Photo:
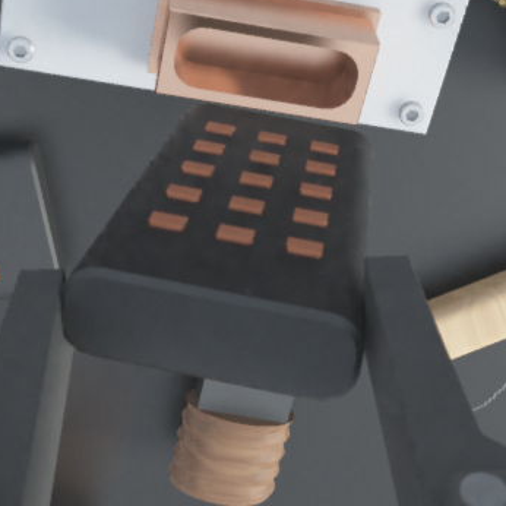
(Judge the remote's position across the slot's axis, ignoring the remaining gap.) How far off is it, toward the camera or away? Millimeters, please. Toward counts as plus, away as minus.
-4 mm
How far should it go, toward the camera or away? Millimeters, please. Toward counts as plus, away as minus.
+4 mm
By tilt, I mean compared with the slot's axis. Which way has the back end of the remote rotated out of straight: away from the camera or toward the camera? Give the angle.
Toward the camera, 13°
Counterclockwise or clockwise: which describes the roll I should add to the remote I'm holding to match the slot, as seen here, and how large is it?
Clockwise, 3°.
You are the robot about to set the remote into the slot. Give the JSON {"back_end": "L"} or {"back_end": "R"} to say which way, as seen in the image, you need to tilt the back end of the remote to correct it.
{"back_end": "R"}
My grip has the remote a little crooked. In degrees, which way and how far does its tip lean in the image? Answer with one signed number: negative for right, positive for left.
-8°
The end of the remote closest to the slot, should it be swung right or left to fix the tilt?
It should be swung left.
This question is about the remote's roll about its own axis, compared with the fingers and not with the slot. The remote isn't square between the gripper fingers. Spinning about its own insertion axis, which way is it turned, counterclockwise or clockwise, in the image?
clockwise
